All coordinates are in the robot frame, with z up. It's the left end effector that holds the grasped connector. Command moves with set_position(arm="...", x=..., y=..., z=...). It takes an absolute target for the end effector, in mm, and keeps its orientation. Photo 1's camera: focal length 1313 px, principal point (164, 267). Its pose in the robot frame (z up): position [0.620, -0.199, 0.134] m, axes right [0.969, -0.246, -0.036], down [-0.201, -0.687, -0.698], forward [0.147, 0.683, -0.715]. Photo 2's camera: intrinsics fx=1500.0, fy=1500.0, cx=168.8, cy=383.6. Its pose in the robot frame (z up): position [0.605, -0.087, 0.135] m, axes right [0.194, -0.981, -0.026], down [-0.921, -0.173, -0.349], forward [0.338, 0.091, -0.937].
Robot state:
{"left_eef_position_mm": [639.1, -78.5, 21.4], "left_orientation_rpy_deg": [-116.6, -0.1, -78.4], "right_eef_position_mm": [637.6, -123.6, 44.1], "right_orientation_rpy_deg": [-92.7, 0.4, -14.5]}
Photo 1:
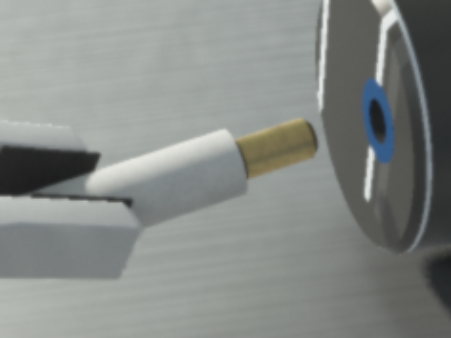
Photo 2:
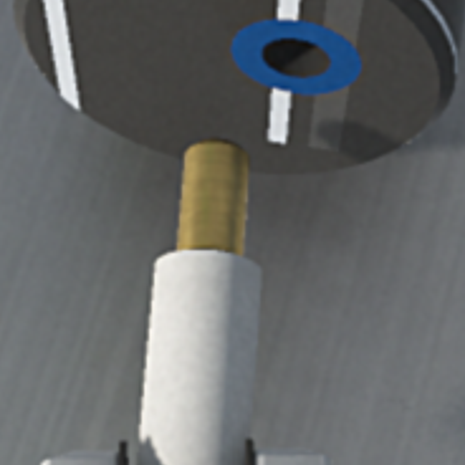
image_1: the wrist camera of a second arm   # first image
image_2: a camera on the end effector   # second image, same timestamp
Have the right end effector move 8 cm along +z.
set_position(arm="right", x=637.6, y=-123.6, z=124.1)
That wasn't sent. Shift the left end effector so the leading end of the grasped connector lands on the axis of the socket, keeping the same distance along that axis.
set_position(arm="left", x=639.1, y=-83.8, z=26.4)
